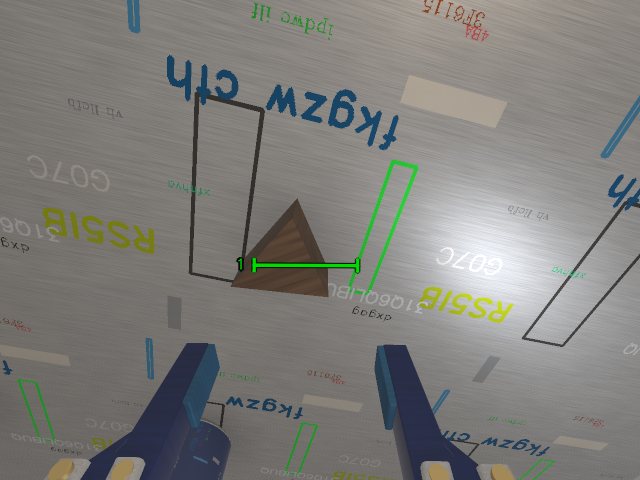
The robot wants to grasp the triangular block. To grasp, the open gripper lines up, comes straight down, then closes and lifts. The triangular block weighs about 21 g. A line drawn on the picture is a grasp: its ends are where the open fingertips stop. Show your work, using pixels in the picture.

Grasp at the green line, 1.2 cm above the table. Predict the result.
Open fingertips: (254, 265) and (357, 265)
Way in: a finger hits the triangular block at (242, 272).
Answer: A finger hits the triangular block on the way in.
